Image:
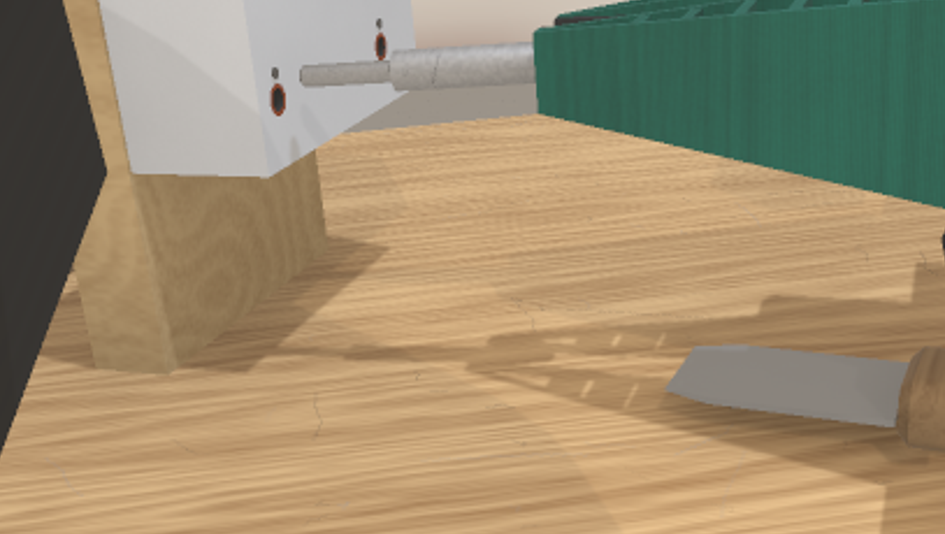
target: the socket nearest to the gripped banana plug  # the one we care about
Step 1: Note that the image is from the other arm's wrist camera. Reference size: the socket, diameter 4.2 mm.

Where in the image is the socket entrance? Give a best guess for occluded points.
(278, 99)
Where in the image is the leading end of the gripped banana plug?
(301, 76)
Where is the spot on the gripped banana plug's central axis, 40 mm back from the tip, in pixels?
(515, 63)
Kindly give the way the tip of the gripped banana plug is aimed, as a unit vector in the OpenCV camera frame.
[-0.97, 0.01, 0.24]
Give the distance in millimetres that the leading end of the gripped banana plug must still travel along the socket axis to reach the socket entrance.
4 mm
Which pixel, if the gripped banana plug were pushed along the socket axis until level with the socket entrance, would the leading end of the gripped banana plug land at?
(280, 76)
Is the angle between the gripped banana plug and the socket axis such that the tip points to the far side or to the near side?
Near side
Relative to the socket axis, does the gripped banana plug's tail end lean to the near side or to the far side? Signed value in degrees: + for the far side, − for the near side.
6.4
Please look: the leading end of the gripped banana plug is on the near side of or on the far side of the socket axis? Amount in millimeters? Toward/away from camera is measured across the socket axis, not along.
Far side, 1 mm
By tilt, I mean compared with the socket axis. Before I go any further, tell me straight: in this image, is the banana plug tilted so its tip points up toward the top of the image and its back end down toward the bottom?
No
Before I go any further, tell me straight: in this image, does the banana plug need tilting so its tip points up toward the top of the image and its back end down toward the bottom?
Yes
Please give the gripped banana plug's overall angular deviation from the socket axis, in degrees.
7.2°
